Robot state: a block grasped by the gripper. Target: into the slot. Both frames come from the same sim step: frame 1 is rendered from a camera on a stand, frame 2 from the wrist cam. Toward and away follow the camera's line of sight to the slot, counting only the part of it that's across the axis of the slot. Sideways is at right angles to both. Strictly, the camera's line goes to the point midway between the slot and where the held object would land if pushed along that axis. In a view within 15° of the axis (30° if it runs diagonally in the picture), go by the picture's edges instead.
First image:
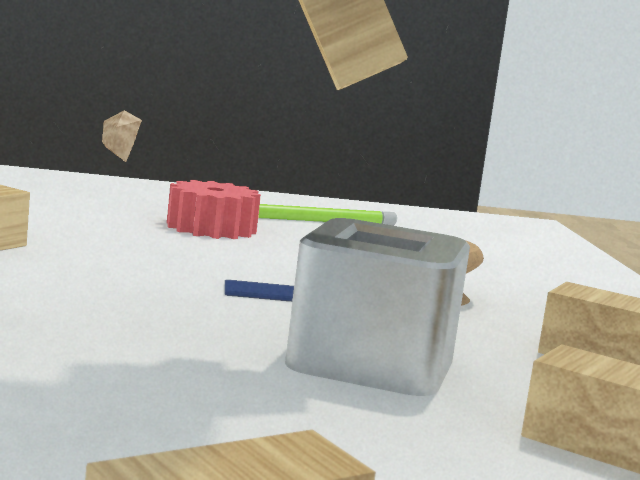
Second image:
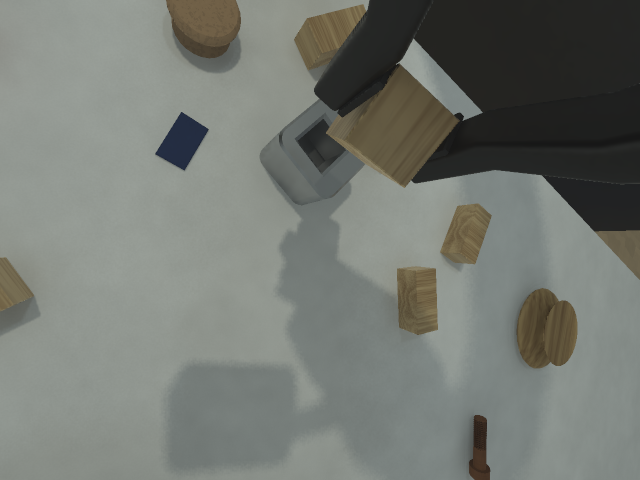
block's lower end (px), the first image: (371, 75)
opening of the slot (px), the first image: (385, 236)
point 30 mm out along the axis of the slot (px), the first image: (398, 143)
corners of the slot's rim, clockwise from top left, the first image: (342, 237), (358, 224), (427, 236), (415, 249)
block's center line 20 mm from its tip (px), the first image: (346, 15)
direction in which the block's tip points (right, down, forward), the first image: [0.40, 0.91, 0.10]
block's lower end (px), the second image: (361, 126)
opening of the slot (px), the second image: (324, 144)
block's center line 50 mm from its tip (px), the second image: (399, 130)
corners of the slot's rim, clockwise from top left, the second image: (298, 139), (325, 117), (347, 149), (323, 172)
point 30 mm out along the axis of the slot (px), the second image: (352, 127)
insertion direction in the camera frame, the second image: [-0.45, 0.00, 0.89]
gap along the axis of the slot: 50 mm
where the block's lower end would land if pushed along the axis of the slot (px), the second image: (312, 156)
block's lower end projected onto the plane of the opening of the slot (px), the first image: (351, 230)
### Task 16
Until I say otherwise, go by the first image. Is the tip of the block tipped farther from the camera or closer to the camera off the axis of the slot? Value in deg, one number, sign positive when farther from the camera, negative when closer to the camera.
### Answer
-4.2
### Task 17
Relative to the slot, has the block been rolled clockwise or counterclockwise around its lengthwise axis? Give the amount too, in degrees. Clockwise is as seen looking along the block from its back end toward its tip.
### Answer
counterclockwise, 16.6 degrees
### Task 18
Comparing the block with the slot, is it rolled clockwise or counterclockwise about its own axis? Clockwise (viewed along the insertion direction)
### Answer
counterclockwise
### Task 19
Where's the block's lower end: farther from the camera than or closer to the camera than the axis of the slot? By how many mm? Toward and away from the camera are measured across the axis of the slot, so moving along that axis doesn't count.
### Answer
farther, 2 mm
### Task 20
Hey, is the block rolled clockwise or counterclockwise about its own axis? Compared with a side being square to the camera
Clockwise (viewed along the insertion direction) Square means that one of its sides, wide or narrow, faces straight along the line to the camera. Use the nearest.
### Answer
counterclockwise
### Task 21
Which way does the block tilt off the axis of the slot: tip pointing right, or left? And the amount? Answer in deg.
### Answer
right, 30.6 degrees
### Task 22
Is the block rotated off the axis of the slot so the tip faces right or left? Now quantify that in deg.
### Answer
right, 30.6 degrees
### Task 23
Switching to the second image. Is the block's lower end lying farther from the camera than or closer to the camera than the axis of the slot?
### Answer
closer
